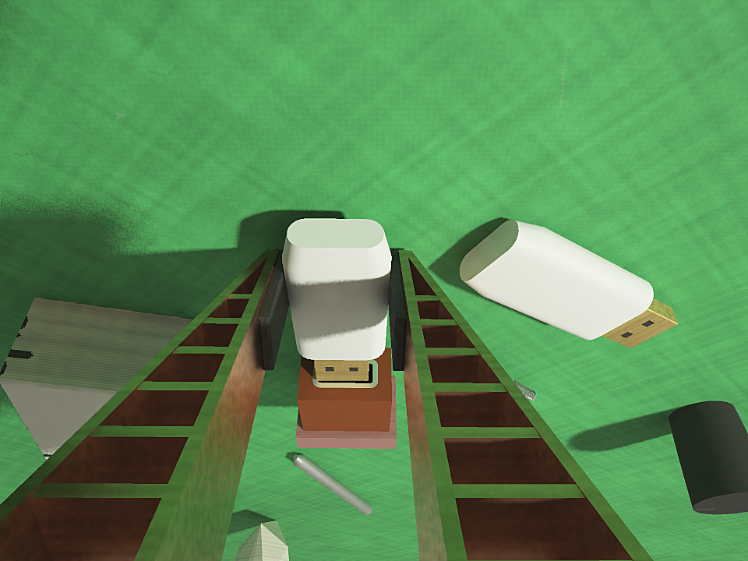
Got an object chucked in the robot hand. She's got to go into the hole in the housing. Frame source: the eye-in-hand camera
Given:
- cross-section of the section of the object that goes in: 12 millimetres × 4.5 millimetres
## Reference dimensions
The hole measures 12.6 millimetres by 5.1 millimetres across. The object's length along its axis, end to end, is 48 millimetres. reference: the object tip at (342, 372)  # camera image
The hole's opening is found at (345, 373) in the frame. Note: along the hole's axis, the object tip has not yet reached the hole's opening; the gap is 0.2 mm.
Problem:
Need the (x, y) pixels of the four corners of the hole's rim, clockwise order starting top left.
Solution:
(319, 363), (373, 363), (372, 383), (317, 382)

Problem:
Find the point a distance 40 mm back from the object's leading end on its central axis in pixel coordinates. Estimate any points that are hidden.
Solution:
(337, 262)

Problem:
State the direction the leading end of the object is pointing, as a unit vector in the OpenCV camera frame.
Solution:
[-0.02, 0.61, 0.79]

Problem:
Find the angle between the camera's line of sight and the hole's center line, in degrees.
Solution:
28 deg

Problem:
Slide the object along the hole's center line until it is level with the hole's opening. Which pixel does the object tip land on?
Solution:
(342, 372)

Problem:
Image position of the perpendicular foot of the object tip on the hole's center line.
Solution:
(345, 372)

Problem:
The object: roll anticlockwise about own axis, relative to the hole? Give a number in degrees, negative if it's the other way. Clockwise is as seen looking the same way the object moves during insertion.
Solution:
+1

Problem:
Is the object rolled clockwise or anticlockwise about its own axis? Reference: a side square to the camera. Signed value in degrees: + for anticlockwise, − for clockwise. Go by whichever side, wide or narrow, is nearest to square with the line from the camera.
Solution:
-4

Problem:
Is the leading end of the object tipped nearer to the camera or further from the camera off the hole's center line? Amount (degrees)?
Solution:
0 deg

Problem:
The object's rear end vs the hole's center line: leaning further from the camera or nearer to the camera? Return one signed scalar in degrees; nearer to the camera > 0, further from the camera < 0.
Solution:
0
